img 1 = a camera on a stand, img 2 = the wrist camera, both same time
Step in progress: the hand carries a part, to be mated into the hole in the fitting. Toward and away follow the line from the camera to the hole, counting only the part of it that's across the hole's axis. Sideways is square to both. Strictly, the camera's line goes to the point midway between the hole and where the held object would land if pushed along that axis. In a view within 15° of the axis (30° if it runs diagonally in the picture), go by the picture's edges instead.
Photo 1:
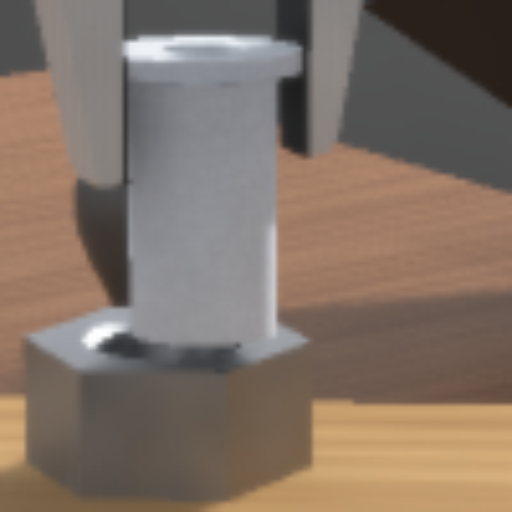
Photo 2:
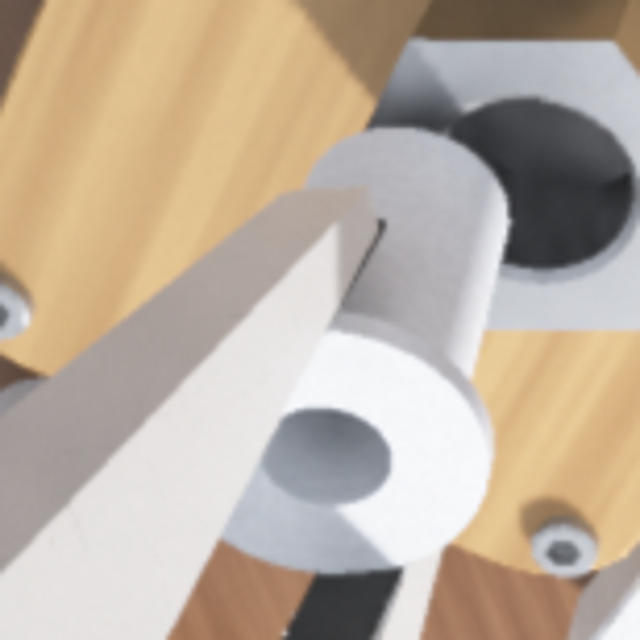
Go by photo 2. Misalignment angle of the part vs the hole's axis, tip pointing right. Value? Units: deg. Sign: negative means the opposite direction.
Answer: -4
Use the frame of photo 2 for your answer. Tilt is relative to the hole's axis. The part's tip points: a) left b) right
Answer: a
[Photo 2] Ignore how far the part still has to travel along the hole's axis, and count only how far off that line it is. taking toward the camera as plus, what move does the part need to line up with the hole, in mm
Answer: +3.8 mm
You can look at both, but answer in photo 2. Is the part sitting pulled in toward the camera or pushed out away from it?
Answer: Pushed out away from the camera, 3.8 mm.
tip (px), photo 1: [203, 332]
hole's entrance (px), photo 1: [167, 338]
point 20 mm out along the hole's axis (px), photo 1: [163, 133]
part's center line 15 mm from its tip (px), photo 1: [202, 173]
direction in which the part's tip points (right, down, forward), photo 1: [0.00, 0.98, 0.19]
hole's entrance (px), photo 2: [530, 191]
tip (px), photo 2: [406, 211]
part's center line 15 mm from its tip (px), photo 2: [364, 339]
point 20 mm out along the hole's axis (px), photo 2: [466, 352]
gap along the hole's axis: 2.5 mm
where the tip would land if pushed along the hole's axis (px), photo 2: [415, 193]
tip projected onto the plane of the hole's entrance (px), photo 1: [203, 358]
